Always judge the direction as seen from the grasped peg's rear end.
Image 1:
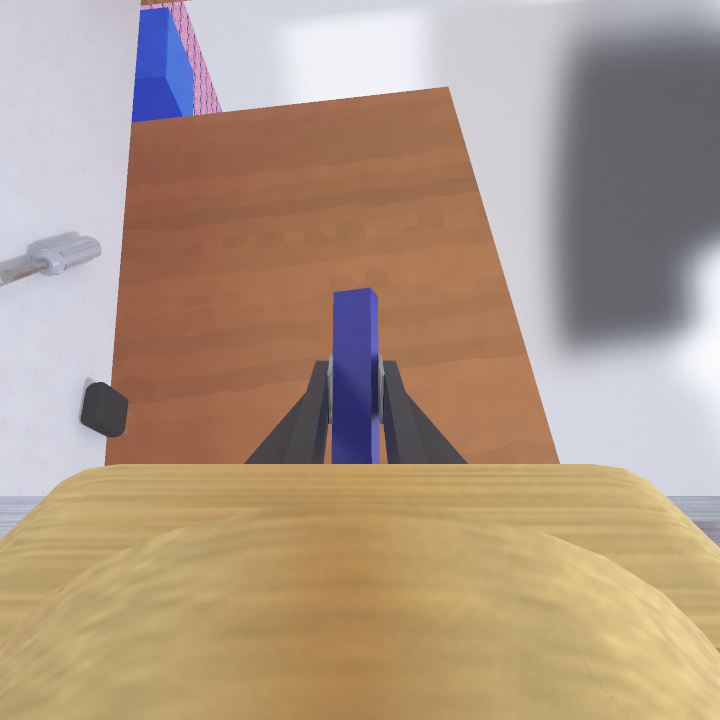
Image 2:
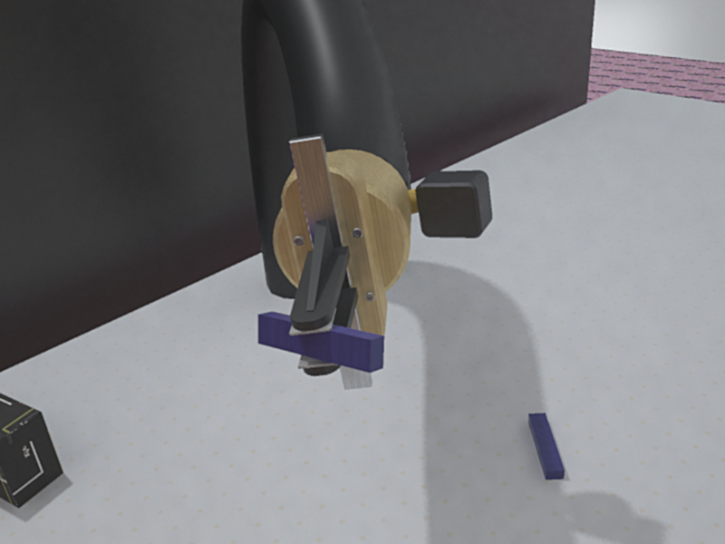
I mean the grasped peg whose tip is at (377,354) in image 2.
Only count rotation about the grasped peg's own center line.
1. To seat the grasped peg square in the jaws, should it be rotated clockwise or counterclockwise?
clockwise
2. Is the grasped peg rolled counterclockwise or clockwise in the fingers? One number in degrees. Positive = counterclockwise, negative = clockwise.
19
